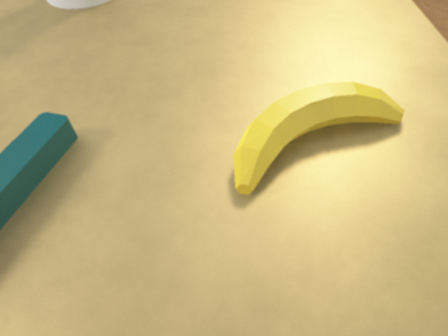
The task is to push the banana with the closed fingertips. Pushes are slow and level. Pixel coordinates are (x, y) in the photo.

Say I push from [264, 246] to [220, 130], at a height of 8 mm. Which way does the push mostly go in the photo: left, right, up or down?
up

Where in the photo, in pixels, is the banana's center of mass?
[309, 119]

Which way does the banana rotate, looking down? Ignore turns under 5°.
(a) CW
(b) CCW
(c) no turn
a
